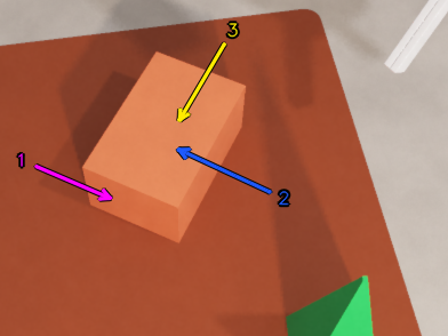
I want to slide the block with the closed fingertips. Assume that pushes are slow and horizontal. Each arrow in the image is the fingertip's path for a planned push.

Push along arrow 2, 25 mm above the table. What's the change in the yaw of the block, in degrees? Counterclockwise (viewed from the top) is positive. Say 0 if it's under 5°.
0

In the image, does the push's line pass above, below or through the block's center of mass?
Through it

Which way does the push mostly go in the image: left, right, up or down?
left

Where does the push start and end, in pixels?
From [269, 191] to [179, 149]
